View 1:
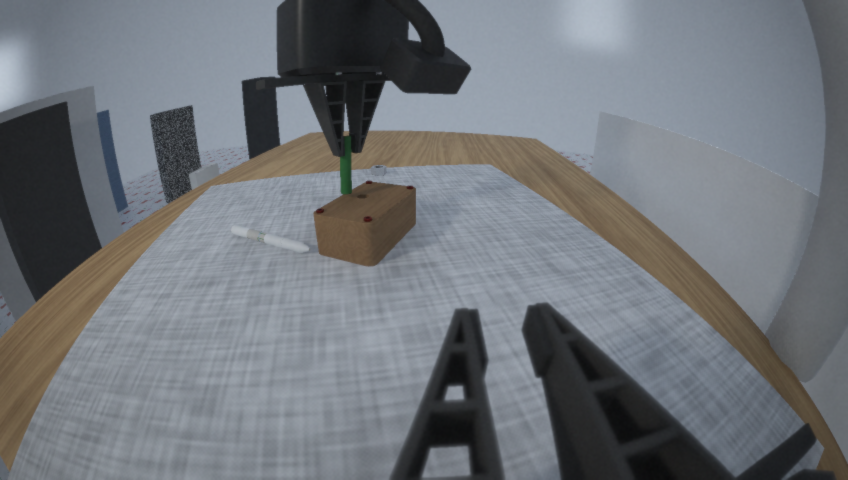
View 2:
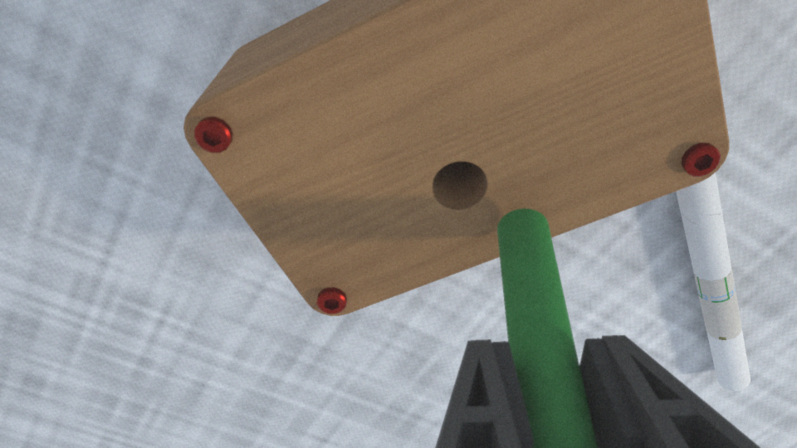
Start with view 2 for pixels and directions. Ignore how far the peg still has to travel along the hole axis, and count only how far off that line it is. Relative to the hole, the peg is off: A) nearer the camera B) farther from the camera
B

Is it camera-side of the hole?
No.

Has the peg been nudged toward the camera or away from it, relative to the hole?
Away from it

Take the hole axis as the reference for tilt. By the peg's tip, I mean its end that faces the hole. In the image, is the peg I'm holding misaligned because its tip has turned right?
Yes

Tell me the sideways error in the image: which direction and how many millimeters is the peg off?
Right, 8.6 mm

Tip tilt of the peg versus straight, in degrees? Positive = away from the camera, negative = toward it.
-2.7°

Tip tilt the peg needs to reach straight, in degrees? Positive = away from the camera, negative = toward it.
+2.7°

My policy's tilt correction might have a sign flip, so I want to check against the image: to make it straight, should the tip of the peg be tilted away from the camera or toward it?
The tip should be tilted away from the camera.
